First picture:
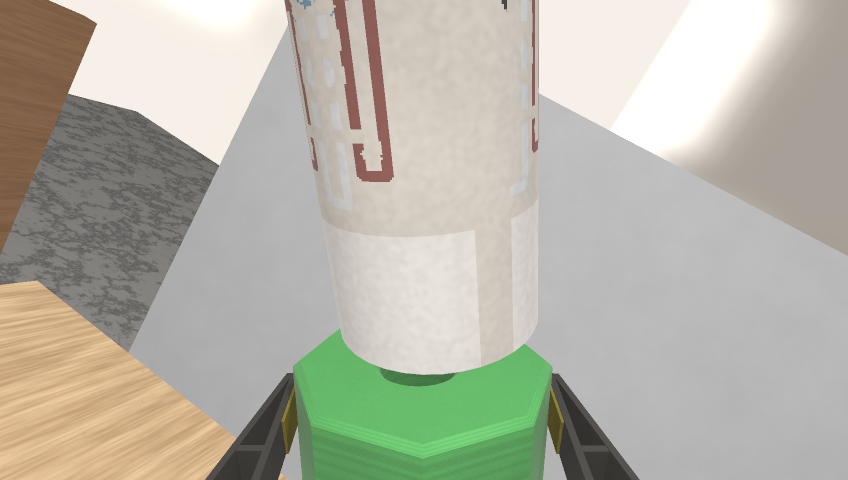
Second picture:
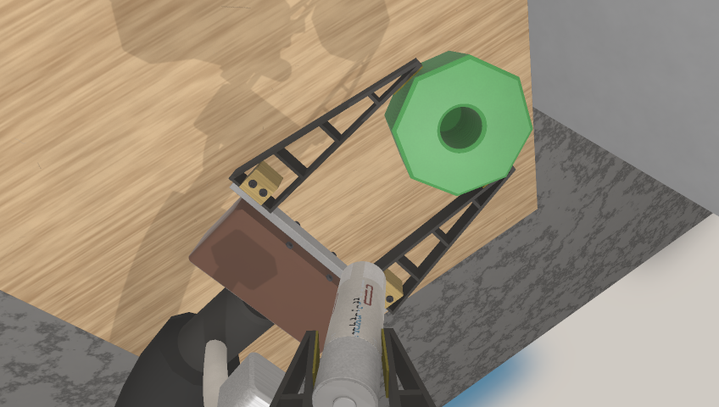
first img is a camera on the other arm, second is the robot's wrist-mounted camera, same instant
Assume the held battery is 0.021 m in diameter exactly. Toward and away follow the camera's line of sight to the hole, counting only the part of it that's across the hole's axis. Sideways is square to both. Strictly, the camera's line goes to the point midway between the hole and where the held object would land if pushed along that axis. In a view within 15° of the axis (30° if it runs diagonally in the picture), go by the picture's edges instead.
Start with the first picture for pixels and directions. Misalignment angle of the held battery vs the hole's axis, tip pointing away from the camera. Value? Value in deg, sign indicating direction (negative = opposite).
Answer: 5.4

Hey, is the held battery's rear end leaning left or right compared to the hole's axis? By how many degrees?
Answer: Left, 4.9°

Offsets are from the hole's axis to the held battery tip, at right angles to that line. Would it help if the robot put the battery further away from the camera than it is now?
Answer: Yes

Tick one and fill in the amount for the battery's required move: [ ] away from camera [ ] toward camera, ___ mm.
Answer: Away from camera, 79.9 mm

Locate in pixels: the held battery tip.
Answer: [438, 316]

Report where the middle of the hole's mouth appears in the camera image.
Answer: [418, 360]

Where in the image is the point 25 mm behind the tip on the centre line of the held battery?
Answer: [418, 73]

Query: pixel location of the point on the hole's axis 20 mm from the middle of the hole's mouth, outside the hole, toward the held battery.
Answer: [418, 296]

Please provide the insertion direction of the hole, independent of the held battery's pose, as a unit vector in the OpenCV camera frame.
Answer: [0.00, 0.96, 0.29]

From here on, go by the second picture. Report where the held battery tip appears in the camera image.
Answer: [363, 280]

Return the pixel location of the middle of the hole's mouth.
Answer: [462, 129]

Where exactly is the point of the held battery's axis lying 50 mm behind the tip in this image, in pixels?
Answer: [351, 358]

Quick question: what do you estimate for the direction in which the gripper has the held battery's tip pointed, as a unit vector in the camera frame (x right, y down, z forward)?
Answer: [0.09, -0.38, 0.92]

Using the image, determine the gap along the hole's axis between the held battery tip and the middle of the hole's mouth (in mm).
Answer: 52.3 mm

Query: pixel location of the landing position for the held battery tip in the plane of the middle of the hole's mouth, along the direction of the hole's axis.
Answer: [359, 231]
